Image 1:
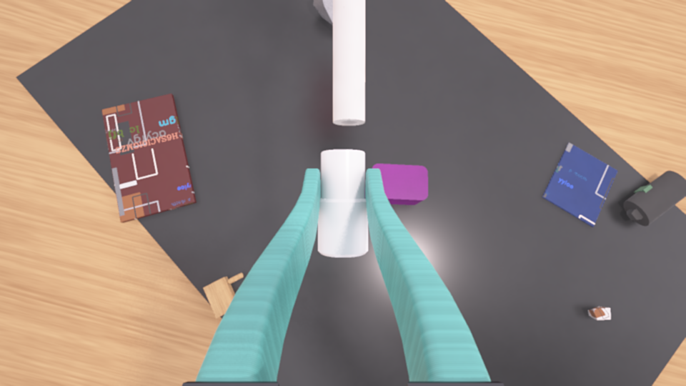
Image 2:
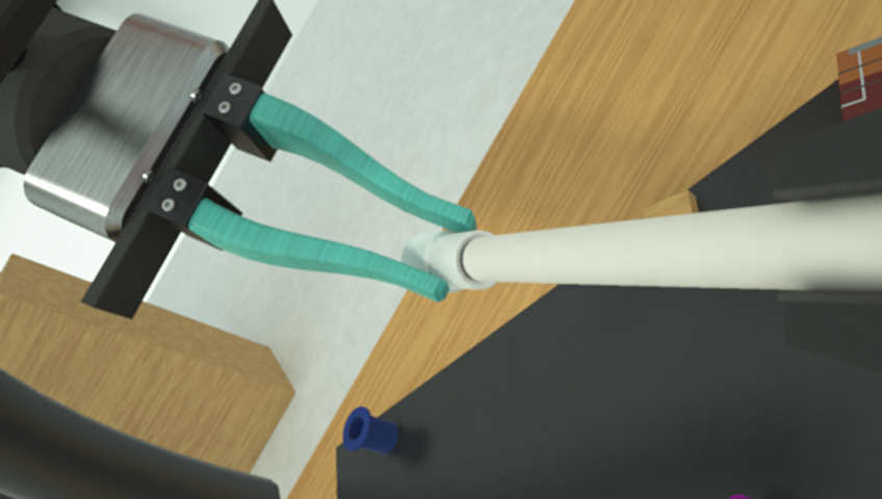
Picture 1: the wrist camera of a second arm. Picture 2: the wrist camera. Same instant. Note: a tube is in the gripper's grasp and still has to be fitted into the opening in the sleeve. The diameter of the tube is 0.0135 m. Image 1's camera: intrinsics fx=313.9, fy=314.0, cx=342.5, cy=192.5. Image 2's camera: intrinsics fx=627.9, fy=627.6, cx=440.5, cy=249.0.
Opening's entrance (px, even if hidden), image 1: [342, 152]
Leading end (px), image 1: [349, 122]
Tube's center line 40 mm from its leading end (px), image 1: [349, 27]
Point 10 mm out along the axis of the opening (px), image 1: [342, 129]
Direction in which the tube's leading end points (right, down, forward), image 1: [0.00, 1.00, 0.01]
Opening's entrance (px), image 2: [481, 260]
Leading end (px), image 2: [483, 259]
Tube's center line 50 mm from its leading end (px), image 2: [587, 254]
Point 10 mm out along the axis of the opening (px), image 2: [496, 259]
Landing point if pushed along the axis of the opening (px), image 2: [465, 259]
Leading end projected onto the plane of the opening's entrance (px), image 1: [349, 150]

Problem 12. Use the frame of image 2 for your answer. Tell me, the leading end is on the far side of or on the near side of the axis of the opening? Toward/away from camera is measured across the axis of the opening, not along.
Near side

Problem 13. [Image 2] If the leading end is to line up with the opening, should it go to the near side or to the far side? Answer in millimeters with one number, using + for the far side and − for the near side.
6

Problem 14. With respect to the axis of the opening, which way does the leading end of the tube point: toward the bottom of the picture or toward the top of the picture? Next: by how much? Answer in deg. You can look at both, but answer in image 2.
0 degrees
